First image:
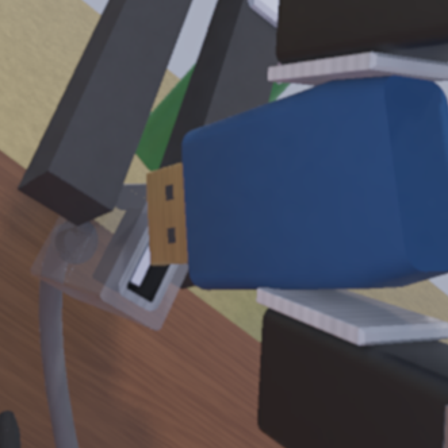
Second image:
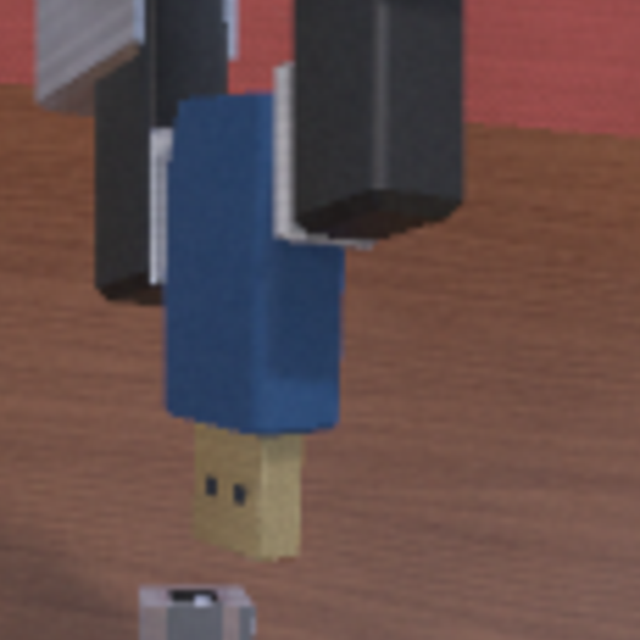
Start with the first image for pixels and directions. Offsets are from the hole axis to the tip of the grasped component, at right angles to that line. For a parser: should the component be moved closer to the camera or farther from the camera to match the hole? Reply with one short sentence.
It should be moved farther from the camera.
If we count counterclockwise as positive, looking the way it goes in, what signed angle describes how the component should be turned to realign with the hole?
-28°
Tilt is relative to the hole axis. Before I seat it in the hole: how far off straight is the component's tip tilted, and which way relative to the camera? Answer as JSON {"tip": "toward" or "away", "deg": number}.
{"tip": "toward", "deg": 3}
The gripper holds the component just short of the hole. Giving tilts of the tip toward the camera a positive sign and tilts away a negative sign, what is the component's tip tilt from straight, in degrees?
+3°
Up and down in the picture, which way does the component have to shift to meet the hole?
Down
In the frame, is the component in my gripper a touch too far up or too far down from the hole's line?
up
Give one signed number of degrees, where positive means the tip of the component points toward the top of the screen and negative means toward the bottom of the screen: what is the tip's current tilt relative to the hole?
-8
